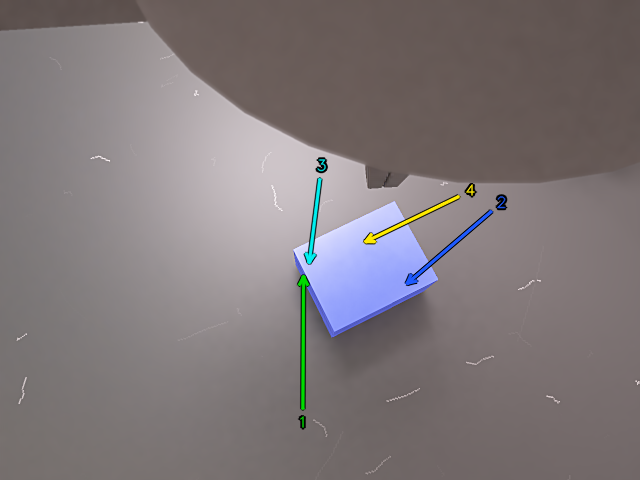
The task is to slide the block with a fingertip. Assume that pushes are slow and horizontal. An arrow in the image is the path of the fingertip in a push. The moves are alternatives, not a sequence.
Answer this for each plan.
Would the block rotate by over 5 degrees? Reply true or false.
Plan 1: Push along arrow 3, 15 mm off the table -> true
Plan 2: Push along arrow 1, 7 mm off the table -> true
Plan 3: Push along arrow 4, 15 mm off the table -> true
